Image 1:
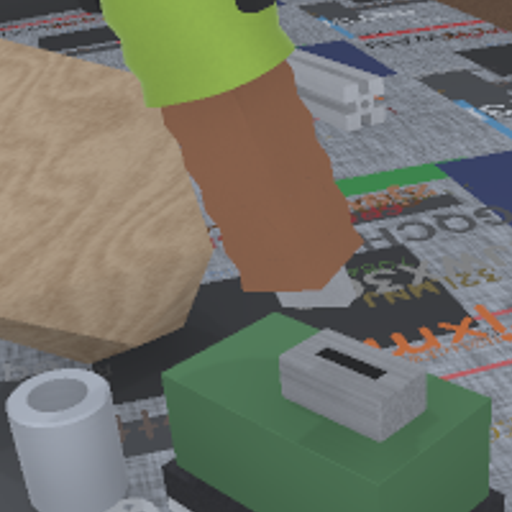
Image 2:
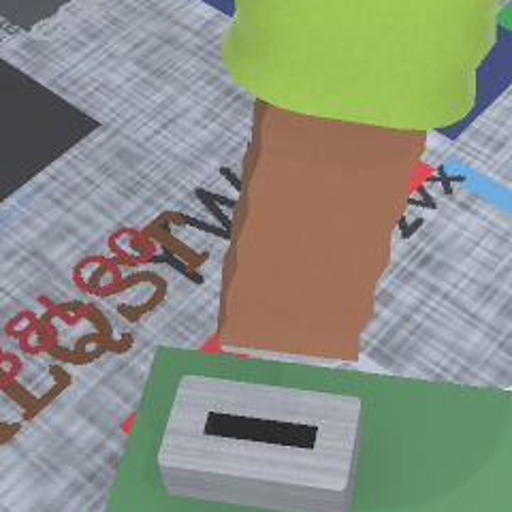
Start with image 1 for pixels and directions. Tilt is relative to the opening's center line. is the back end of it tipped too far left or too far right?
left
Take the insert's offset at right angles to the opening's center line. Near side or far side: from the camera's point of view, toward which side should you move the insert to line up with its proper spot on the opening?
Far side
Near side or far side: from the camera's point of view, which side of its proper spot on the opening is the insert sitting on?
Near side
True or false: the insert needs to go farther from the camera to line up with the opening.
True
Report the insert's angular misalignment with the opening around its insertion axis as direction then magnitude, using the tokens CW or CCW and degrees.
CCW 10
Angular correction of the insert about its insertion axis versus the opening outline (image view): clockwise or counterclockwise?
clockwise
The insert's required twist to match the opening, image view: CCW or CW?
CW
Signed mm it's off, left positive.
5 mm
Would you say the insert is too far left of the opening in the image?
Yes
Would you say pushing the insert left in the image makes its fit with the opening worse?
Yes
